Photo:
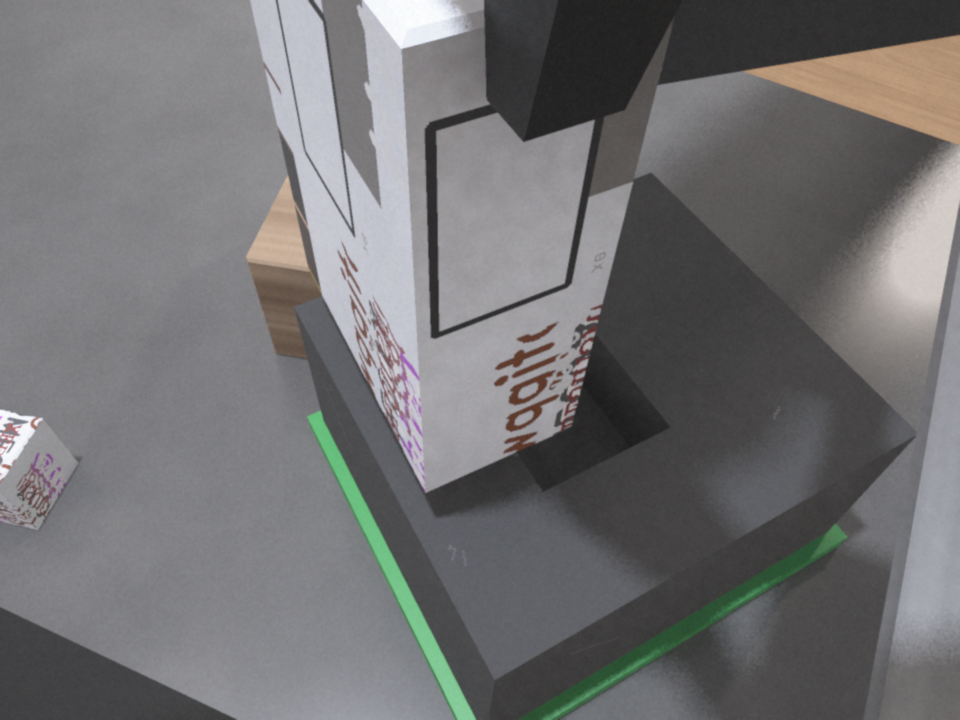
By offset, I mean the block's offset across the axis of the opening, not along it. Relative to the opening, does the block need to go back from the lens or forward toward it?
Back from the lens, 7.0 mm.
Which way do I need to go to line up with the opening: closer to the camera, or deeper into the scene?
Deeper into the scene.
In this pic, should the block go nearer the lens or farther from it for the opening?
Farther
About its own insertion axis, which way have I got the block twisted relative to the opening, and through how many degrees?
Clockwise, through 2 degrees.
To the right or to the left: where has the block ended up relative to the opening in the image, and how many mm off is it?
To the left, 19.5 mm
